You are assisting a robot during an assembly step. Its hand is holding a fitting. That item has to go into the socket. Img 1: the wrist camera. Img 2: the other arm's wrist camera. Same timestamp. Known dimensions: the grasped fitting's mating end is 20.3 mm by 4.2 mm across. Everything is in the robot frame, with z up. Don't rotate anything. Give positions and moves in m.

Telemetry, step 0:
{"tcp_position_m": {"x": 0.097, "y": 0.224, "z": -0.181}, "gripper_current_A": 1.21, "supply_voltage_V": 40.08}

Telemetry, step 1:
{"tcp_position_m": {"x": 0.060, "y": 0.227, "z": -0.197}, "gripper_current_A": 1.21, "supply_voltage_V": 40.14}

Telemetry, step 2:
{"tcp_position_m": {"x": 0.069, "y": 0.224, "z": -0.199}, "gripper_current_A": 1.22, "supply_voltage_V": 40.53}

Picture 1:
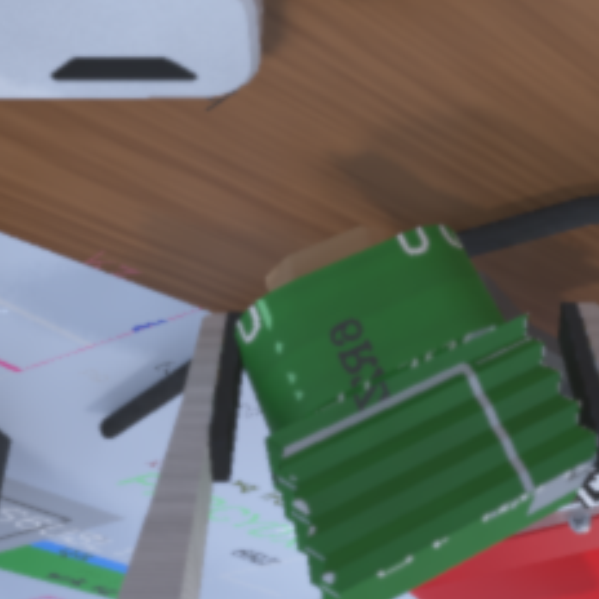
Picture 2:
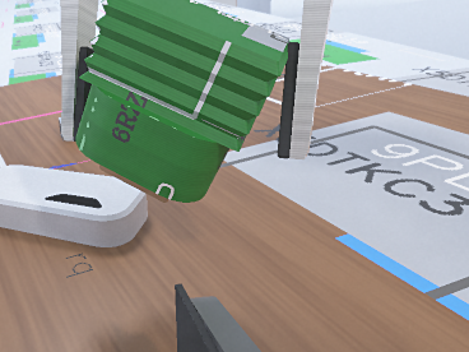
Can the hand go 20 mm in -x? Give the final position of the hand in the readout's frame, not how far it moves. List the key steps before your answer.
Now at {"x": 0.069, "y": 0.224, "z": -0.199}
Move by {"x": -0.020, "y": 0.000, "z": 0.000}
x: 0.069 - 0.020 = 0.049
y: 0.224 + 0.000 = 0.224
z: -0.199 + 0.000 = -0.199
=> {"x": 0.049, "y": 0.224, "z": -0.199}

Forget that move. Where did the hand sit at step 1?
{"x": 0.060, "y": 0.227, "z": -0.197}
